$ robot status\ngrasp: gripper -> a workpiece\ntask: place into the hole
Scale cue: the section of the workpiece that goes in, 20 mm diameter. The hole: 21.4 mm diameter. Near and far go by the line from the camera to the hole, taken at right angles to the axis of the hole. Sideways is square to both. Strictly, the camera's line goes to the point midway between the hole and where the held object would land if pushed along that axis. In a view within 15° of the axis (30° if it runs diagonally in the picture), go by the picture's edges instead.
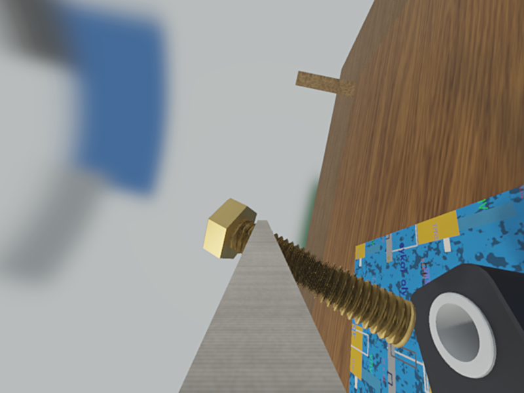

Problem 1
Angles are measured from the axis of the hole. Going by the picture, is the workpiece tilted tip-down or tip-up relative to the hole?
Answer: tip-down
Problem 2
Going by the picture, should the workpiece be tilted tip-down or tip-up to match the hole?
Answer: tip-up
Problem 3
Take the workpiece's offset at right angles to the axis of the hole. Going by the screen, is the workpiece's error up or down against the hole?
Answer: The error is down on the screen.
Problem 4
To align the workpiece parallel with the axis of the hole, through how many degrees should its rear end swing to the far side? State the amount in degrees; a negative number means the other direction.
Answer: -10
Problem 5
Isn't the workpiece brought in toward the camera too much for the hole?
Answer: Yes
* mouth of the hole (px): (455, 330)
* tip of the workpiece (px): (403, 324)
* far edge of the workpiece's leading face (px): (395, 323)
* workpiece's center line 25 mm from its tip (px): (343, 291)
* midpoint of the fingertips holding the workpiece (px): (262, 244)
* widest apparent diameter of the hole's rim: 63 px
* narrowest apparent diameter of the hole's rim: 38 px
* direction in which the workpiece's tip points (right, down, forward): [0.85, 0.38, -0.38]
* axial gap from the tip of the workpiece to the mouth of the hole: 23.4 mm
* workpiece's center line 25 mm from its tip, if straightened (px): (342, 310)
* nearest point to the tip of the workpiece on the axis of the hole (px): (397, 317)
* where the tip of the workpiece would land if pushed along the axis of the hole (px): (465, 338)
